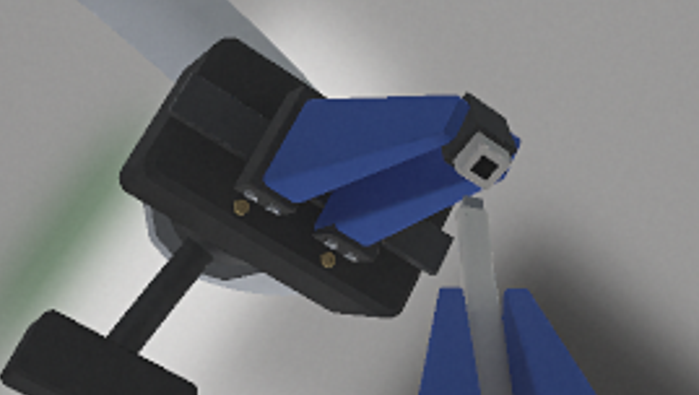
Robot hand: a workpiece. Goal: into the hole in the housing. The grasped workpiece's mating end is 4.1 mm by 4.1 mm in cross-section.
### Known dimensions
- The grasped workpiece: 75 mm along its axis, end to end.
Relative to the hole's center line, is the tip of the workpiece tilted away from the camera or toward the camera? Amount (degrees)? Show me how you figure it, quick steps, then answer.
Tip at (470, 204)
50 mm back along its center line: (487, 371)
If it were straight, that would be at (508, 353)
The difference has a component of 13.7 px away from the camera
At about 4.89 px/mm, that's 13.7 / 4.89 = 2.8 mm
Its back end leans asin(2.8 / 50) = 3° that way, so its tip points toward the camera
=> 3 degrees toward
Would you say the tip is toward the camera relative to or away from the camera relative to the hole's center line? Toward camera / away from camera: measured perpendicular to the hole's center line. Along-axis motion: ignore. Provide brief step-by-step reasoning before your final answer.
Tip at (470, 204), hole at (484, 167)
Gap along the axis ≈ 8.1 mm
Pushed straight in, it lands at (466, 186)
Its miss has a component of 12.6 px away from the camera
Scale that way ≈ 4.04 px/mm
Offset = 12.6 / 4.04 = 3.1 mm
=> Away
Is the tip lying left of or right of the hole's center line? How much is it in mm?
4.9 mm left
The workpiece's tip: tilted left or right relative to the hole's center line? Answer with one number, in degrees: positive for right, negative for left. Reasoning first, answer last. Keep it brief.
Tip at (470, 204)
50 mm back along its center line: (487, 371)
If it were straight, that would be at (508, 353)
The difference has a component of 25.2 px left
At about 6.06 px/mm, that's 25.2 / 6.06 = 4.2 mm
Its back end leans asin(4.2 / 50) = 5° that way, so its tip points right
=> 5
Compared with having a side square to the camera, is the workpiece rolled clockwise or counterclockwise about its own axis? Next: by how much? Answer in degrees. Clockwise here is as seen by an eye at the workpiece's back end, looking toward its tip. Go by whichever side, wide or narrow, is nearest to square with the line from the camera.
Can't tell exactly from this view: probably between 30 degrees clockwise and 6 degrees counterclockwise. A closer look or another angle would help.
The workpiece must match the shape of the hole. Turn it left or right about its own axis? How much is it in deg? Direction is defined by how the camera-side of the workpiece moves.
Hard to tell from this view: somewhere between 5 degrees left and 32 degrees right. I'd look again from closer, or from another side.
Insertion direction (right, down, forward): [-0.07, -0.39, 0.92]
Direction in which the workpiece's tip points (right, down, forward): [0.00, -0.46, 0.89]
